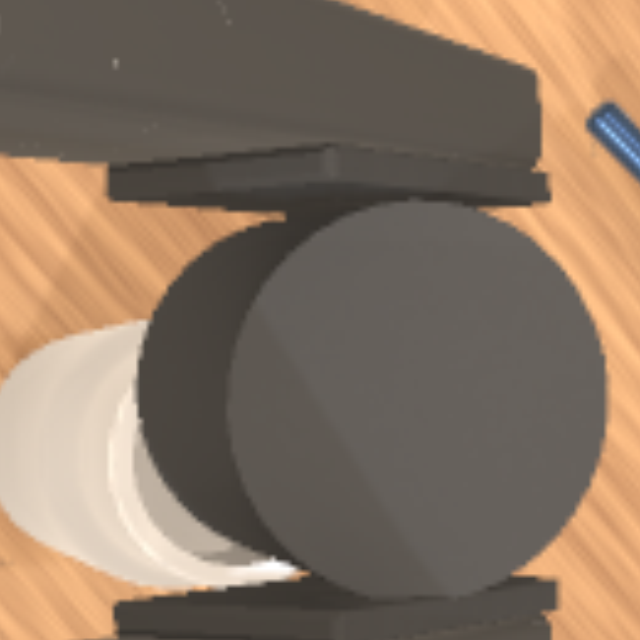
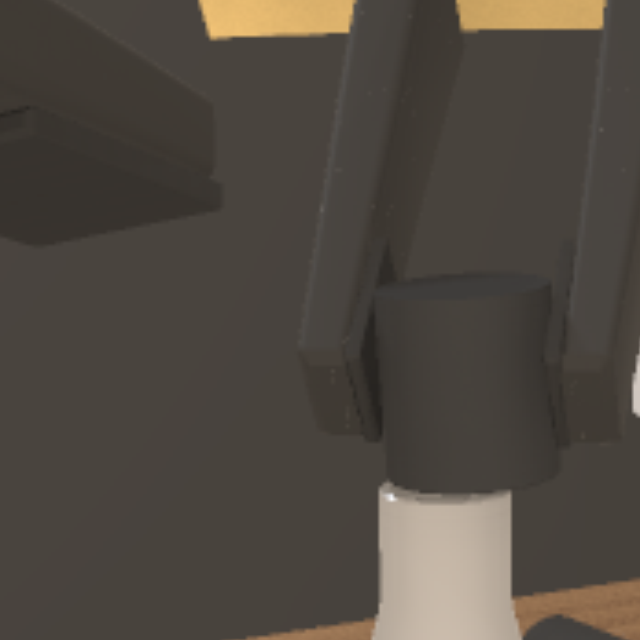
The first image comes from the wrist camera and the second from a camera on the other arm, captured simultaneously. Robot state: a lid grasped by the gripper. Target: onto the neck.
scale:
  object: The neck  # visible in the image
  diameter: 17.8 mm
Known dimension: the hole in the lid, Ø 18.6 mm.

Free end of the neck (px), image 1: [240, 458]
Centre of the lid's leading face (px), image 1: [304, 386]
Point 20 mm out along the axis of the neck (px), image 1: [310, 465]
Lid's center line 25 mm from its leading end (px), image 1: [424, 401]
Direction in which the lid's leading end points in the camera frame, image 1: [-0.37, -0.02, 0.93]
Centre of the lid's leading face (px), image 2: [474, 473]
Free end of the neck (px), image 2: [444, 487]
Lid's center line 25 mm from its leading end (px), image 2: [461, 286]
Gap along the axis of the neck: 0.0029 m
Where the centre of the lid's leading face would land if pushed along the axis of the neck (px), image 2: [474, 494]
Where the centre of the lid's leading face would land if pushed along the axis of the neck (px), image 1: [294, 387]

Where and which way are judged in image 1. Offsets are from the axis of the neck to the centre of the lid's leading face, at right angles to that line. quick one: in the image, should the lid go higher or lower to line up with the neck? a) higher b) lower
b

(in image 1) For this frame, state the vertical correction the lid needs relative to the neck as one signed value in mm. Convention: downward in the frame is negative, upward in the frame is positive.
-4.9 mm

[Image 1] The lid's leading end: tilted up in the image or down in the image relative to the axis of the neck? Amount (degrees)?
Up, 2 degrees

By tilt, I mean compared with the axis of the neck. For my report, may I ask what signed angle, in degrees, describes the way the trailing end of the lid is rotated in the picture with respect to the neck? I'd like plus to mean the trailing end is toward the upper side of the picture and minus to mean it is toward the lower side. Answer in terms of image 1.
-2°

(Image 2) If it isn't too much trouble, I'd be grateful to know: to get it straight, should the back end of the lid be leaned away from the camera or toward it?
Away

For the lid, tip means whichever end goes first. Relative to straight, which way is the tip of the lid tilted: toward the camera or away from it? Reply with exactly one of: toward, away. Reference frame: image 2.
away

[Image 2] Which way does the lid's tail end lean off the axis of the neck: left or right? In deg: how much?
Left, 3 degrees

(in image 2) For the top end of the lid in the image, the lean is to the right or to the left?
left
